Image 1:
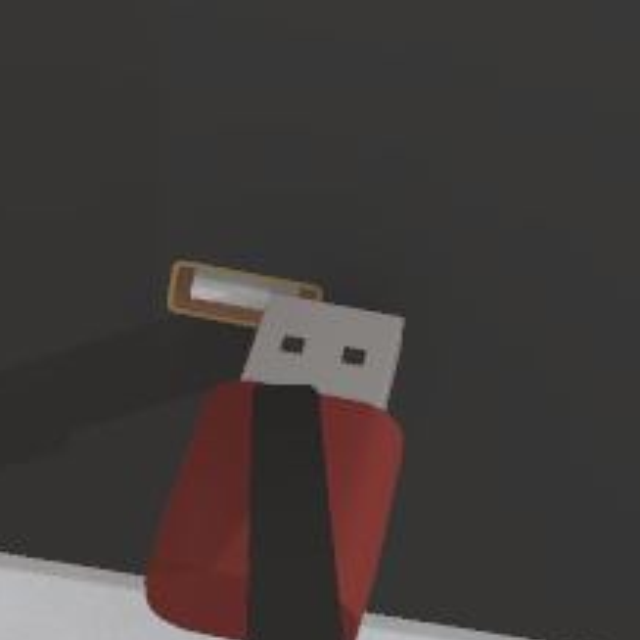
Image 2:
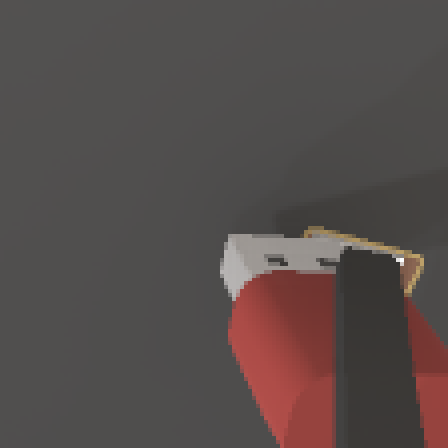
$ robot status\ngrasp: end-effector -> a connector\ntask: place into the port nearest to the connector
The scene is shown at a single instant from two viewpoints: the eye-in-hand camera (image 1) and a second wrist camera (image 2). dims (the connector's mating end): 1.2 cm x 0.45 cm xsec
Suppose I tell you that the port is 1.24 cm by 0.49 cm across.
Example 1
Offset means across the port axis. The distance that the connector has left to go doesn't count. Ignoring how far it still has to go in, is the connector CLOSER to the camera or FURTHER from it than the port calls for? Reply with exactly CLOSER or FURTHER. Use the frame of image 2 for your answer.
CLOSER
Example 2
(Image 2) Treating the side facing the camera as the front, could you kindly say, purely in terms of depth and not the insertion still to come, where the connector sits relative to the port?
In front of it
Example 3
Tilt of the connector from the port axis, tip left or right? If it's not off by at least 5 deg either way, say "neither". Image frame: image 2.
left
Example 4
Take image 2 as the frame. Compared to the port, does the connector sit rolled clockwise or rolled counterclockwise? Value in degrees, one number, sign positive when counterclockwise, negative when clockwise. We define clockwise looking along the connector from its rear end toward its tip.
7.8
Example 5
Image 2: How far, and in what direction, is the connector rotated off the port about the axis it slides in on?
7.8 degrees counterclockwise
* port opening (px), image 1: [244, 298]
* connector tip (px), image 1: [336, 320]
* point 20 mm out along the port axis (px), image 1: [216, 460]
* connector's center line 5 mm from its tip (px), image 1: [323, 362]
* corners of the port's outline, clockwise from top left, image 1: [178, 264], [318, 290], [307, 332], [171, 307]
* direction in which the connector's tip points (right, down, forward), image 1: [0.19, -0.65, 0.73]
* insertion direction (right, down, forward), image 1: [0.02, -0.56, 0.83]
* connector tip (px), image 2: [281, 256]
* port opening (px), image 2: [357, 264]
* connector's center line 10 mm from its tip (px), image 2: [310, 304]
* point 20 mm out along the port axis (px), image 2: [390, 389]
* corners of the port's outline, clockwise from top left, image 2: [310, 230], [421, 259], [402, 296], [292, 269]
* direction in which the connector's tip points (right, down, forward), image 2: [-0.38, -0.33, 0.87]
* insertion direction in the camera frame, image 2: [-0.20, -0.43, 0.88]
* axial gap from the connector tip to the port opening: 1 mm
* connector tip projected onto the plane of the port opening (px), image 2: [280, 249]
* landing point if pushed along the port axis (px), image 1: [337, 311]
